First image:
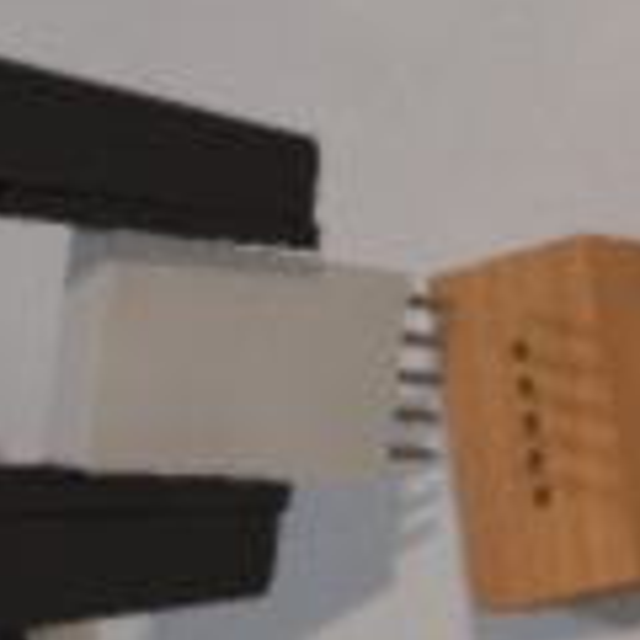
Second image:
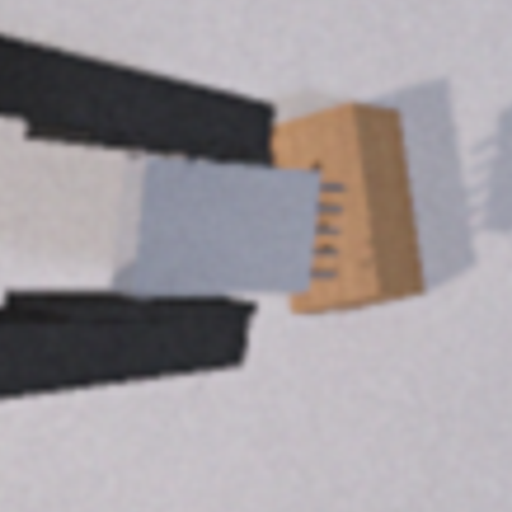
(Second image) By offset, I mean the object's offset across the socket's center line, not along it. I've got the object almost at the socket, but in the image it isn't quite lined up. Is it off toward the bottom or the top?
bottom
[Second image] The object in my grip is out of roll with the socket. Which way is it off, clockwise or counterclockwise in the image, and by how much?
Clockwise, by 18°.
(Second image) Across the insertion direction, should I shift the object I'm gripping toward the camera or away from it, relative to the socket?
I should shift it away from the camera.
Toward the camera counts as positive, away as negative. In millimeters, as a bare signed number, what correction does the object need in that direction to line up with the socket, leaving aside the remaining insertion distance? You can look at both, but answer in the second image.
-5
